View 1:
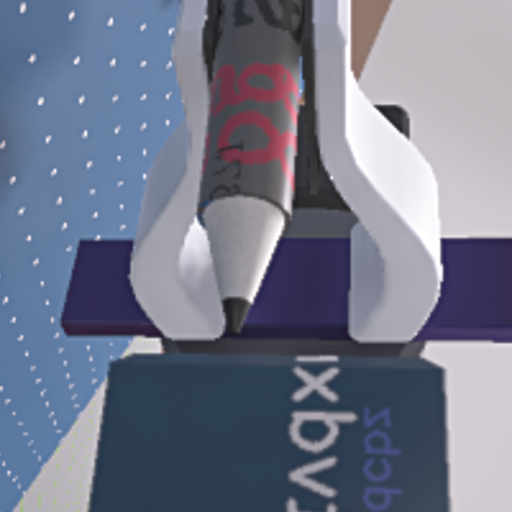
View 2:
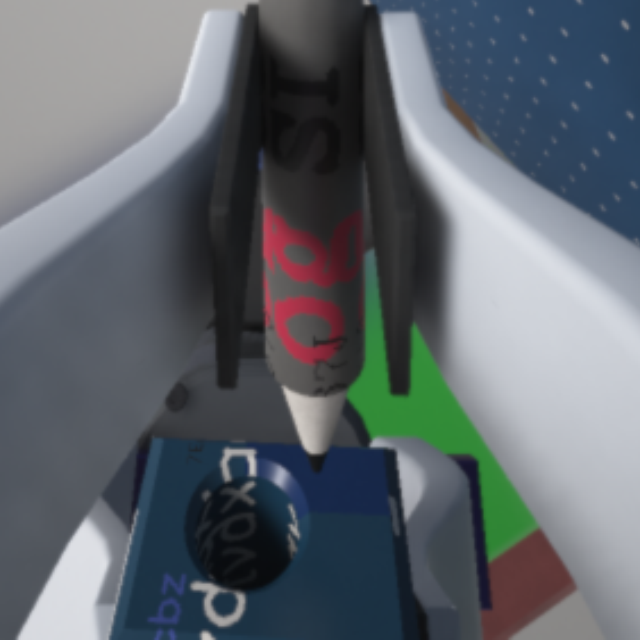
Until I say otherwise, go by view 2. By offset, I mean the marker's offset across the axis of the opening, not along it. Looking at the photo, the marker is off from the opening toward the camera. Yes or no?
No
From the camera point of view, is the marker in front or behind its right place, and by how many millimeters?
Behind, 0.6 mm
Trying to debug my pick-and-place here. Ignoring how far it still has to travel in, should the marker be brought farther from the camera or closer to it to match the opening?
Closer
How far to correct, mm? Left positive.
8.2 mm
